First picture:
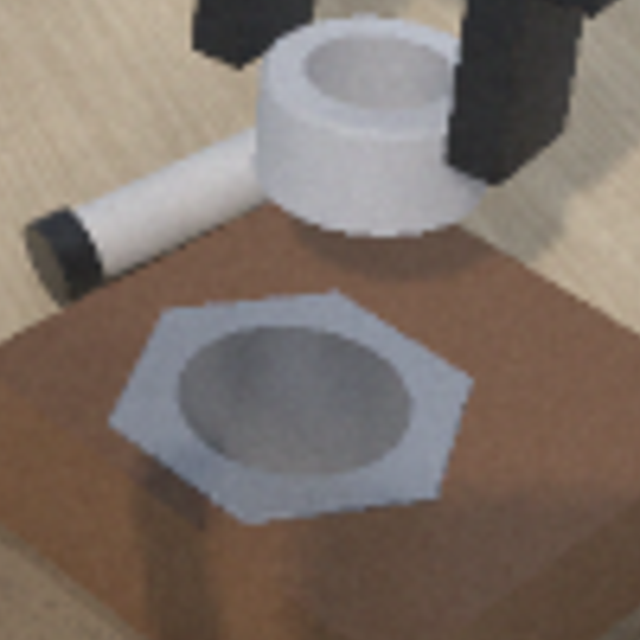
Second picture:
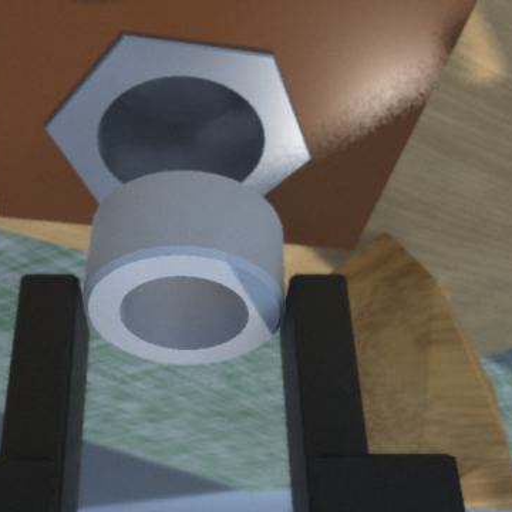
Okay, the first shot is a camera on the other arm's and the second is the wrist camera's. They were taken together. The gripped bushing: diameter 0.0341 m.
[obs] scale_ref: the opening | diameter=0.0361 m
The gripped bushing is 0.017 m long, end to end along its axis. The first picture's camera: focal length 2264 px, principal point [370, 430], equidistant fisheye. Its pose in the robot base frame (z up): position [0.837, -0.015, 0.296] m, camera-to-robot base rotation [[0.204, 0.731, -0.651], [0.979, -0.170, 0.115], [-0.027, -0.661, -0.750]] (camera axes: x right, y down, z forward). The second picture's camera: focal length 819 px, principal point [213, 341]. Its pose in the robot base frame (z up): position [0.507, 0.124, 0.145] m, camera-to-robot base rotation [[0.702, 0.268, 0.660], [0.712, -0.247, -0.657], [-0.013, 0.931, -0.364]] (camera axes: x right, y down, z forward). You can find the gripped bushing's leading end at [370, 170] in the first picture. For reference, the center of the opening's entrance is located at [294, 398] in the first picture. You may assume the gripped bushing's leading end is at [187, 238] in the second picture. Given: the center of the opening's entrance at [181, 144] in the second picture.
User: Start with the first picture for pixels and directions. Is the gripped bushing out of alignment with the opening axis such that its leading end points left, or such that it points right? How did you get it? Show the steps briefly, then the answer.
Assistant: Leading end at [370, 170]
10 mm back along its center line: [376, 111]
If it were straight, that would be at [378, 112]
The difference has a component of 2.3 px left
At about 6.99 px/mm, that's 2.3 / 6.99 = 0.3 mm
Its rear end leans asin(0.3 / 10) = 2° that way, so its leading end points right
=> Right
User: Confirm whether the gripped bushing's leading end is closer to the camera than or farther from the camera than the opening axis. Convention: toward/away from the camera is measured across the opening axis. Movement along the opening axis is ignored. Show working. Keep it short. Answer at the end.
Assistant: The first picture: leading end at [370, 170], opening at [294, 398]
The second picture: leading end at [187, 238], opening at [181, 144]
Let g be the gap along the axis, d the offset away from the first picture's camera, and s the offset to the right in the first picture
s ≈ 7.0 mm
In the first picture it looks 34.3 mm out along the axis: 0.78 g + 0.63 d - 0.01 s = 34.3
In the second picture it looks 16.5 mm out along the axis: 0.69 g - 0.62 d - 0.37 s = 16.5
Solving: g = 36.3 mm, d = 9.6 mm
=> Farther
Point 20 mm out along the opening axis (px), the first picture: [306, 292]
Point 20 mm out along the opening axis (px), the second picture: [181, 214]
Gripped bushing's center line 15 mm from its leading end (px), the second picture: [184, 307]
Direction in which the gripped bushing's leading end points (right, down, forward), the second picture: [0.02, -0.84, 0.54]
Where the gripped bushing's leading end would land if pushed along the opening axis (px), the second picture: [186, 100]
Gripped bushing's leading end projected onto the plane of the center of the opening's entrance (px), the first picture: [344, 364]
